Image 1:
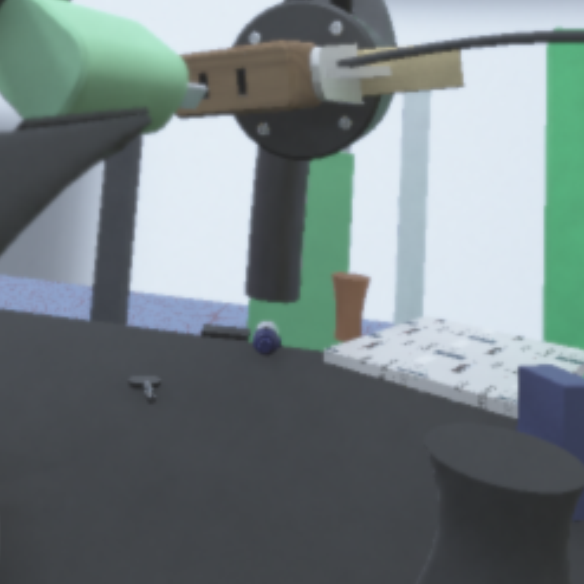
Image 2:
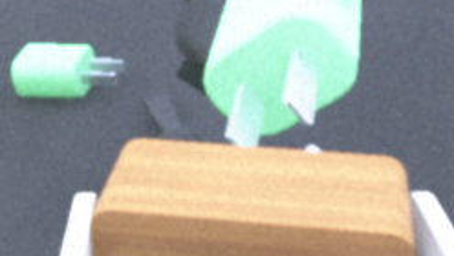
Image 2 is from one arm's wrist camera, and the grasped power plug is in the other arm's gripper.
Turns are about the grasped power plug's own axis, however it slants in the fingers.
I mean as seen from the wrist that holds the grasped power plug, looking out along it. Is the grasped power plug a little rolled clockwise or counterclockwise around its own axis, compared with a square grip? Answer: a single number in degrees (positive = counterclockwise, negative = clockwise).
18

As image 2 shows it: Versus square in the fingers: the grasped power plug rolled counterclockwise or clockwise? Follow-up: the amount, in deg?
18 degrees clockwise

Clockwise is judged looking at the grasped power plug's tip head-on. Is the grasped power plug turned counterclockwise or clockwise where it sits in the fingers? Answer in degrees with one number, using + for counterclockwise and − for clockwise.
-18
